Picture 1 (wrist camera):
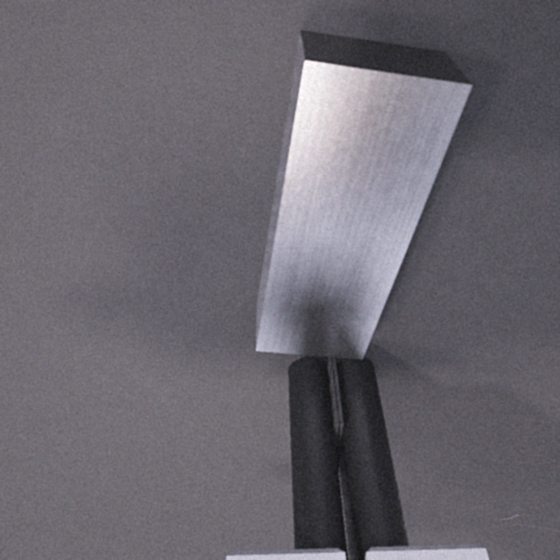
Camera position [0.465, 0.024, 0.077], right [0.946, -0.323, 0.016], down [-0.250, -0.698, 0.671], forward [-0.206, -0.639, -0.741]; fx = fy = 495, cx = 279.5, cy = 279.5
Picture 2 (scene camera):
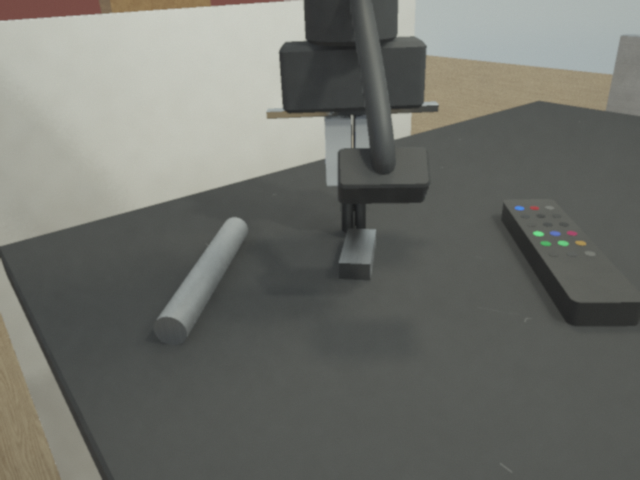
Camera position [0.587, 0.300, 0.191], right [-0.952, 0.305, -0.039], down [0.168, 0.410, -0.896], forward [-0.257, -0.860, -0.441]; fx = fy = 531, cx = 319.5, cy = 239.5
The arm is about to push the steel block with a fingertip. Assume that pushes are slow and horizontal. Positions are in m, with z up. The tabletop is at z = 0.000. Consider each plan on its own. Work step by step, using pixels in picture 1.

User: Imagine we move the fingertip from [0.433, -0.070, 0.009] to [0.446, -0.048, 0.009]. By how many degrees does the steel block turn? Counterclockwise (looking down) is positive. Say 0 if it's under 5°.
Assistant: Center of mass: [336, 223]
Path: [274, 397] to [301, 325]
The line of the push goes through the center of mass.
That leaves almost no lever to turn it.
Answer: 0

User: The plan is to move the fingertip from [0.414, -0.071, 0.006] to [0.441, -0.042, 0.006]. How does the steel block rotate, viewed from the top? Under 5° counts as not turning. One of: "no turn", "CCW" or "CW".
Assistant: Center of mass: [336, 223]
Path: [204, 407] to [265, 305]
Looking along the push, its line passes 0.003 m left of the center of mass.
That leaves almost no lever to turn it.
Answer: no turn
